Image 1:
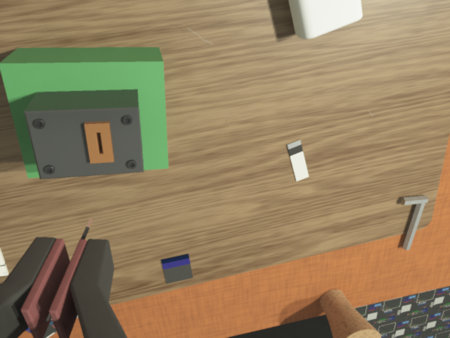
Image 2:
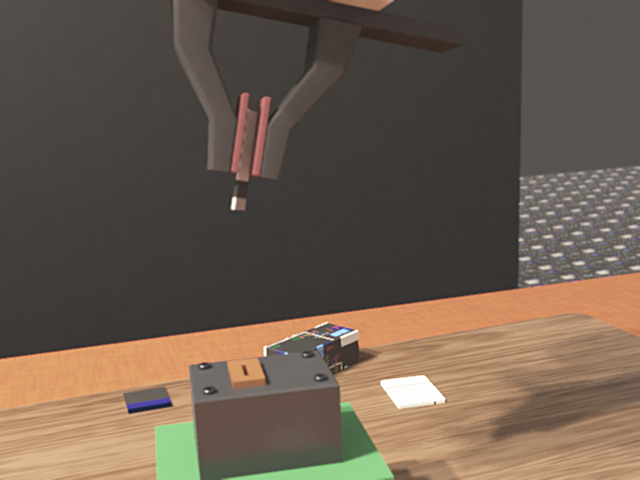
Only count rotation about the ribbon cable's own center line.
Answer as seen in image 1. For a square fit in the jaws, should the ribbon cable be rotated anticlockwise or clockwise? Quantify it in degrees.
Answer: 26° anticlockwise
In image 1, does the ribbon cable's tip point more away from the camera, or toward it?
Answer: Away
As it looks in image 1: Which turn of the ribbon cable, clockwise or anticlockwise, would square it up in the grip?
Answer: Anticlockwise
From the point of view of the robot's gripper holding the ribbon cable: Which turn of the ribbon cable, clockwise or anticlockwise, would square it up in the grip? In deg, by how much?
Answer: 26° anticlockwise
